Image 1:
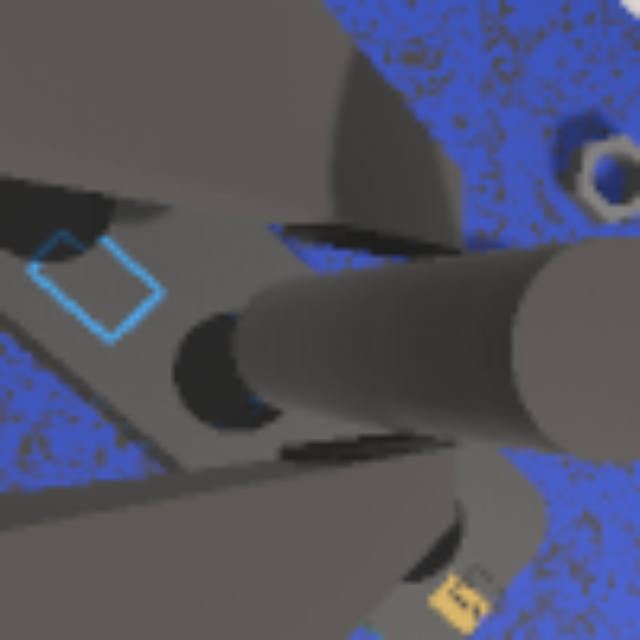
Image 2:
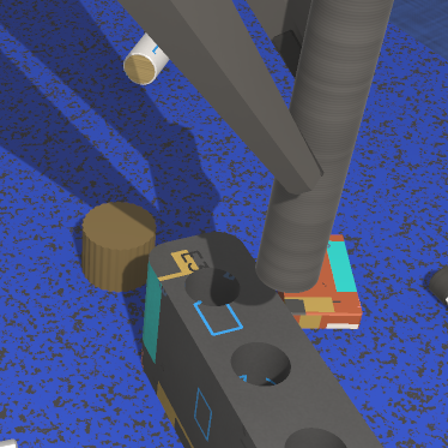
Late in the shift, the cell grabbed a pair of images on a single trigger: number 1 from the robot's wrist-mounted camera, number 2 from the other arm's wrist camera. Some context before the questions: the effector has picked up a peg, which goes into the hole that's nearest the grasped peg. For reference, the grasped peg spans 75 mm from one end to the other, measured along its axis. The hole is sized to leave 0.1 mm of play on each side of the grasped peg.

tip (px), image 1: [305, 345]
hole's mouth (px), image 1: [237, 372]
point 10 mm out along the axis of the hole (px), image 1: [254, 374]
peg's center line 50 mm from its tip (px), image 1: [477, 347]
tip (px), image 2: [287, 271]
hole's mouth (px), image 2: [260, 363]
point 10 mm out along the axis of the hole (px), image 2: [265, 336]
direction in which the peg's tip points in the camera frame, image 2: [0.00, 0.71, 0.71]
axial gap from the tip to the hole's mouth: 29.4 mm
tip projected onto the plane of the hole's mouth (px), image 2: [270, 356]
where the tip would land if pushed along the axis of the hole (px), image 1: [247, 343]
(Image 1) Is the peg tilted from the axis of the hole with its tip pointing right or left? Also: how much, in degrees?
left, 1.7 degrees
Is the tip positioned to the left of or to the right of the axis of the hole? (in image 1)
right
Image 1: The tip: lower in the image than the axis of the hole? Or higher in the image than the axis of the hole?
higher
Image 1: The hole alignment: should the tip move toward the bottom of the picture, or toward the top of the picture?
down
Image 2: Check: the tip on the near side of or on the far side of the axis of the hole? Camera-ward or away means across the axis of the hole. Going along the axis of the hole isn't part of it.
far side
